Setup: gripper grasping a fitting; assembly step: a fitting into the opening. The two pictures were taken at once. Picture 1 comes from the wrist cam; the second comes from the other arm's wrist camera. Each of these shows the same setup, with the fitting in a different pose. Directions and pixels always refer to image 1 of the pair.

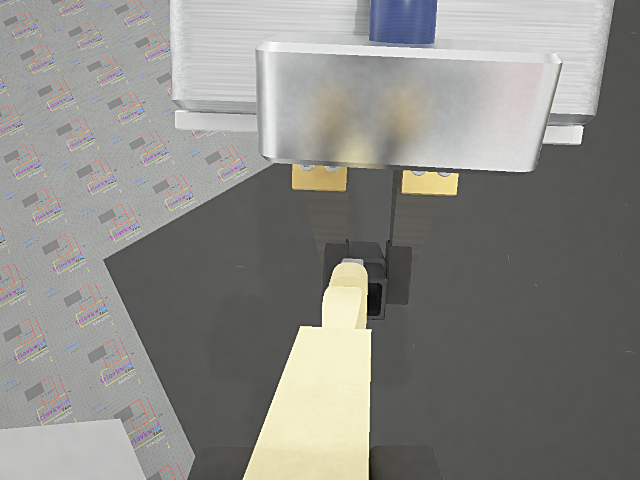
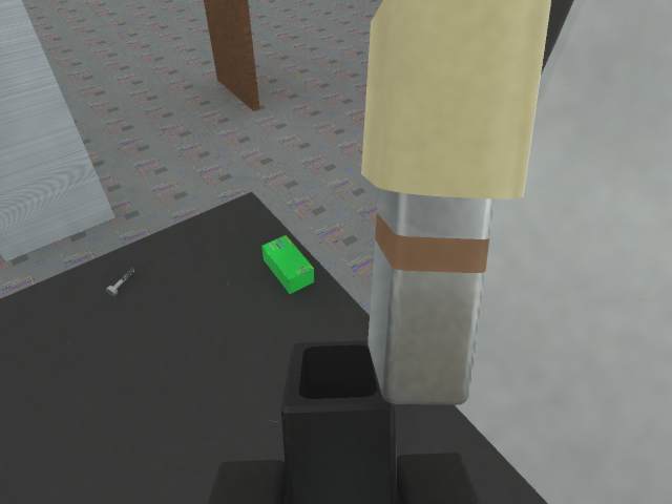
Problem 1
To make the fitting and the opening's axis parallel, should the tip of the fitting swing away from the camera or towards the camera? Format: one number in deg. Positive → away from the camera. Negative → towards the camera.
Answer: -1
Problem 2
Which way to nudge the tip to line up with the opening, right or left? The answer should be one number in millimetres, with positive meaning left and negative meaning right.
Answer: -3.9
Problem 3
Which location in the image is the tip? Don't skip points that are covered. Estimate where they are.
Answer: [352, 274]
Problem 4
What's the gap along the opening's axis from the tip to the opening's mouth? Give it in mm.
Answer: 4.3 mm

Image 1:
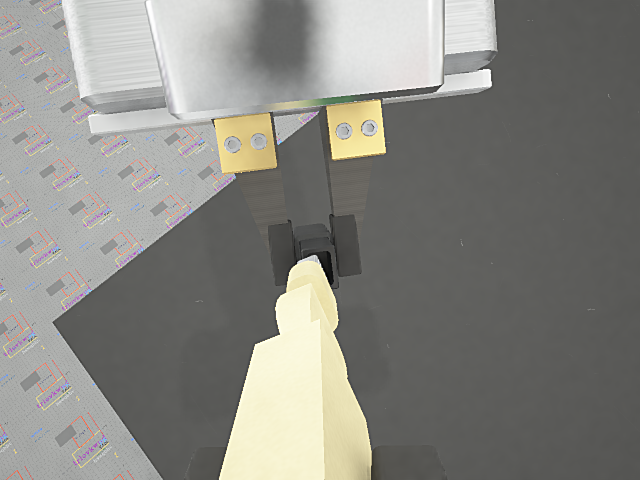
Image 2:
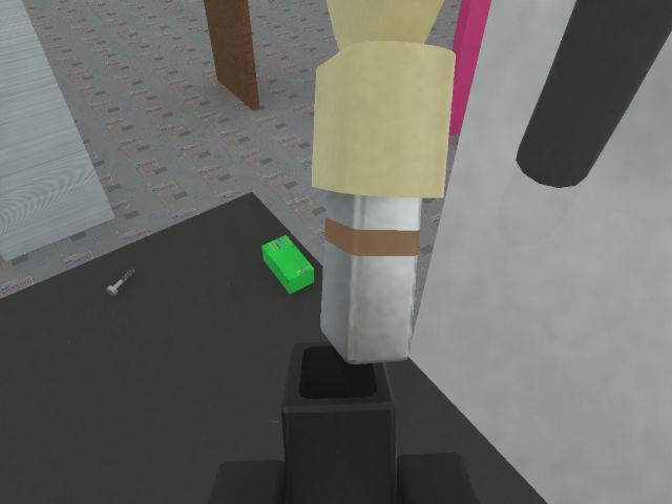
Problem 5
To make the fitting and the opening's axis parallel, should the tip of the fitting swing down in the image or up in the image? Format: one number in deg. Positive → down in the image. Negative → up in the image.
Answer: +5
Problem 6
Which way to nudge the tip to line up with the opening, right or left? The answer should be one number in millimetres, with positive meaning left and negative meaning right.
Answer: -2.5
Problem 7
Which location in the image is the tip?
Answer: [312, 272]
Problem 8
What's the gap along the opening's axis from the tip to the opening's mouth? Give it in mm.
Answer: 2.7 mm
